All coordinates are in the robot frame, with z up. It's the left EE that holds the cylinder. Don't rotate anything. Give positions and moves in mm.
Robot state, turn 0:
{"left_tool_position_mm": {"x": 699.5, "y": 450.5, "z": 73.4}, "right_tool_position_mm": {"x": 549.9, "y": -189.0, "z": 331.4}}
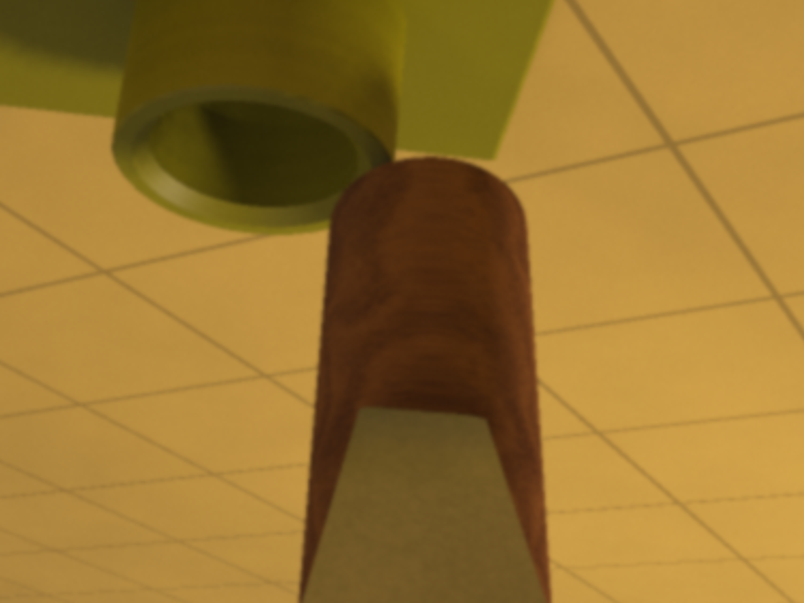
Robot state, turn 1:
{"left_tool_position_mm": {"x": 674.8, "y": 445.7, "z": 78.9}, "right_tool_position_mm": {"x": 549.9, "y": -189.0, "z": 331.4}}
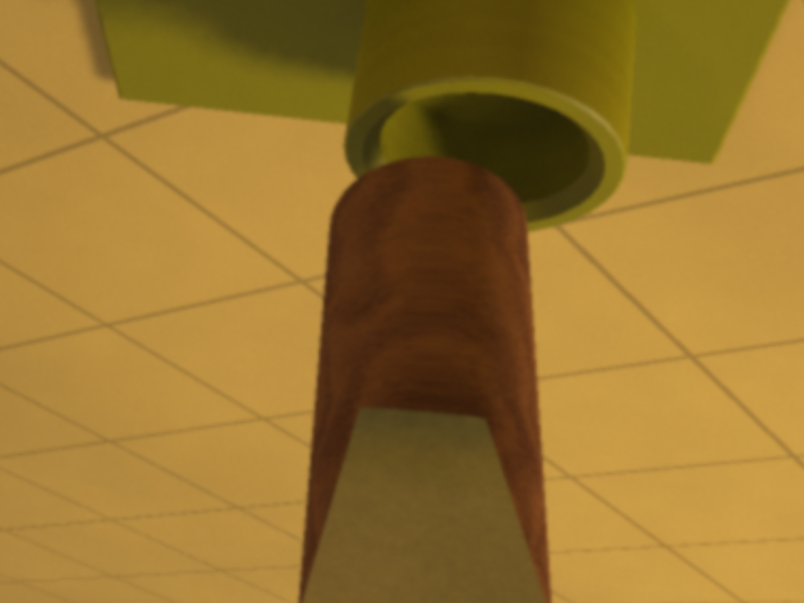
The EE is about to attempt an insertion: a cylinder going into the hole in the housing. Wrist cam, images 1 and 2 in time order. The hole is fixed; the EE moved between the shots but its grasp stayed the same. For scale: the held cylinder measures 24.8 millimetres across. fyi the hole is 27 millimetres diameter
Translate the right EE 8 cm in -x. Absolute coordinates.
{"x": 469.9, "y": -189.0, "z": 331.4}
